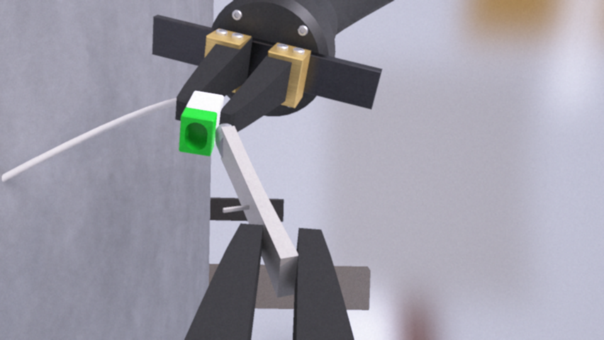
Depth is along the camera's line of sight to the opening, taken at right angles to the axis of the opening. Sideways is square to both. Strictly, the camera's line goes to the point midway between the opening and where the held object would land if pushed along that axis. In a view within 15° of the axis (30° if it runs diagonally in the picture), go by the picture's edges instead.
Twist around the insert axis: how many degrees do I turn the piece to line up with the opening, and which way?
5.1°, clockwise
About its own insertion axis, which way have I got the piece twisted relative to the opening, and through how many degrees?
Counterclockwise, through 5.1 degrees.
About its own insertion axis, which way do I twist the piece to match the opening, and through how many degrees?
Clockwise, through 5.1 degrees.
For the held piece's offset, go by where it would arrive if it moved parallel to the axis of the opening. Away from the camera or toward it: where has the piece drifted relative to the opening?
Toward it
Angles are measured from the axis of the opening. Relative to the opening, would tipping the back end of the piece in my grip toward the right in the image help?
No
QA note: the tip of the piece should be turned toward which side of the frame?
Right
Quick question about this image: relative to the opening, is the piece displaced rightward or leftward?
It's displaced rightward.
